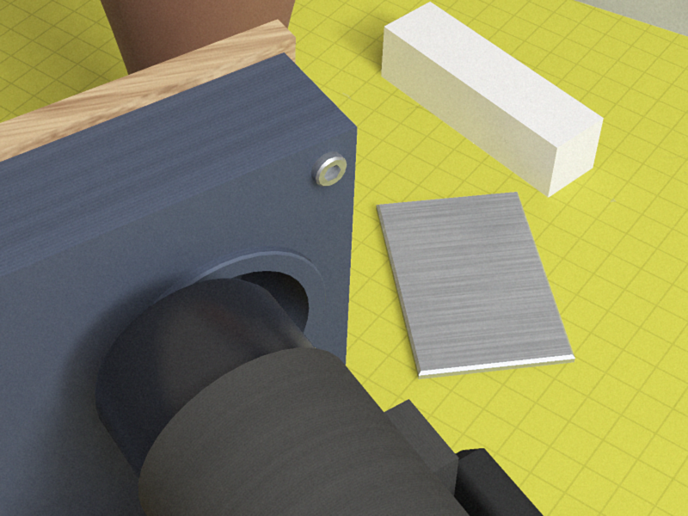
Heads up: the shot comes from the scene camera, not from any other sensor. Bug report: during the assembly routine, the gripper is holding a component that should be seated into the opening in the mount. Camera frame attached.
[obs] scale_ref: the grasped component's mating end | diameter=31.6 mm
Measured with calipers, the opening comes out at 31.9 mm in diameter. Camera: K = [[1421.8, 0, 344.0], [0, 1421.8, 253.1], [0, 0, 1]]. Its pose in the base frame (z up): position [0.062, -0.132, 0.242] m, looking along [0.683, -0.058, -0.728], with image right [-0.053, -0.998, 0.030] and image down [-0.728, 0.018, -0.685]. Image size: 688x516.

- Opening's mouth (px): (225, 347)
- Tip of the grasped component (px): (185, 355)
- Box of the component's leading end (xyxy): [95, 278, 270, 428]
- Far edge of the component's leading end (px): (219, 397)
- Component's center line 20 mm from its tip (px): (253, 448)
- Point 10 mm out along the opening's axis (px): (257, 389)
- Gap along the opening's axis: 7 mm
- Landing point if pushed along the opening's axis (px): (164, 326)
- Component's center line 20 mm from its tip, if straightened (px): (254, 447)
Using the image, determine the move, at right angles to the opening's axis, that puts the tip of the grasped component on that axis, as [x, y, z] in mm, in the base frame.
[5.3, -9.0, -11.8]
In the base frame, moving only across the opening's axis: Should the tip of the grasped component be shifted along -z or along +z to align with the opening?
-z
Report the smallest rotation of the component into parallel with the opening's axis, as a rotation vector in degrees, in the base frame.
[0, 0, 0]
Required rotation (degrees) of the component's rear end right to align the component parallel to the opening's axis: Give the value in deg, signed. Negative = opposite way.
0
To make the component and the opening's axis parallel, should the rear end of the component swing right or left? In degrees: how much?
0°
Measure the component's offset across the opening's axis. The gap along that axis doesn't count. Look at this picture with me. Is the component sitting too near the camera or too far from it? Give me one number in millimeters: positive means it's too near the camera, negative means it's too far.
+15 mm
